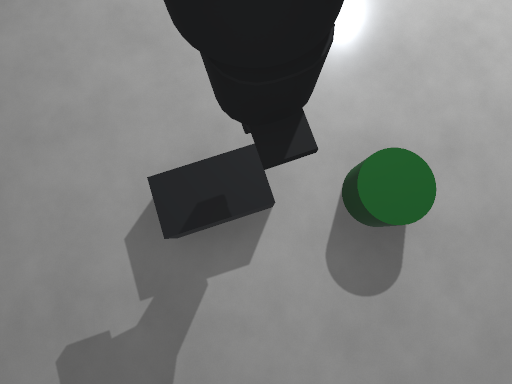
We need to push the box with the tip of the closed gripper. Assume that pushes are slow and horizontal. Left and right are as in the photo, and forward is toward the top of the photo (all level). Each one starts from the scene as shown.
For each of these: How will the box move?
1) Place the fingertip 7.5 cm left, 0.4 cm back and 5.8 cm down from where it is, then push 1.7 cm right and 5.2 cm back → It slides, and turns counterclockwise by about 40° (seen from above).
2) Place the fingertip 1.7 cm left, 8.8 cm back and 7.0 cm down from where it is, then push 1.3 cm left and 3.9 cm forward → It slides along with almost no turn.
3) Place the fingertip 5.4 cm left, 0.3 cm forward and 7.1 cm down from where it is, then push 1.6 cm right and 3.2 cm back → It slides along with almost no turn.
